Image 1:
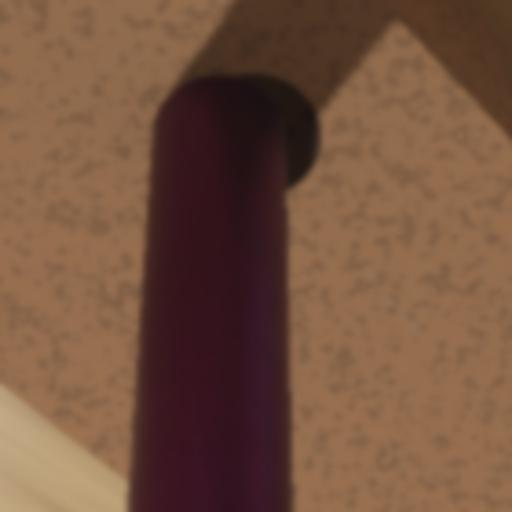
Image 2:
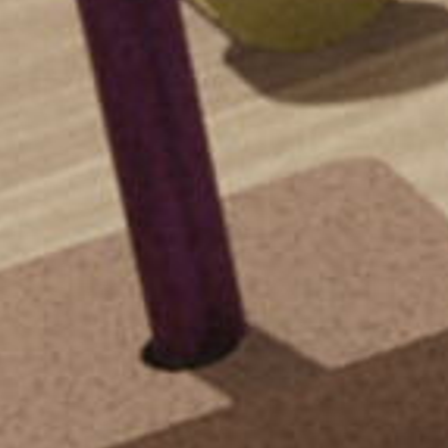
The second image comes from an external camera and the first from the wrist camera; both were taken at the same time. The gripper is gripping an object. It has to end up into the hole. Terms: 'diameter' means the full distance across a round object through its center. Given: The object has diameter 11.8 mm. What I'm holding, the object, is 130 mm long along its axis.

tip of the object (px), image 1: (219, 137)
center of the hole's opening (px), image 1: (252, 138)
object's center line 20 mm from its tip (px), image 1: (215, 271)
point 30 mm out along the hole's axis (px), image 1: (251, 348)
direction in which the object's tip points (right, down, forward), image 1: [0.00, -0.75, 0.67]
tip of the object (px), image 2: (200, 333)
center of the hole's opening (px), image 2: (189, 346)
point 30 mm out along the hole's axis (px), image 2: (140, 124)
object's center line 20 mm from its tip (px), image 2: (168, 188)
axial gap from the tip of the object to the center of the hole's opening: 0.1 mm
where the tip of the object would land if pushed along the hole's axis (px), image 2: (200, 334)
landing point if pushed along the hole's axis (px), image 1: (219, 136)
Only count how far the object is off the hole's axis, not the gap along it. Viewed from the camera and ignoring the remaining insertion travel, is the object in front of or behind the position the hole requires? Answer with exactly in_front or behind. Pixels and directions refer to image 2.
behind
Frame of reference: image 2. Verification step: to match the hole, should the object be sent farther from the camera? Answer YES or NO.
NO
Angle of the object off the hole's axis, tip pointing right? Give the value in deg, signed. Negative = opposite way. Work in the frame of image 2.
0
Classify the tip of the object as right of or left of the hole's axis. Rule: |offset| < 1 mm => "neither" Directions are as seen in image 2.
right
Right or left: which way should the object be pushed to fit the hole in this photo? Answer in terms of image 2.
It should be pushed to the left.
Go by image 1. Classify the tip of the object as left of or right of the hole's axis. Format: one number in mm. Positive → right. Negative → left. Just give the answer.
-2.9
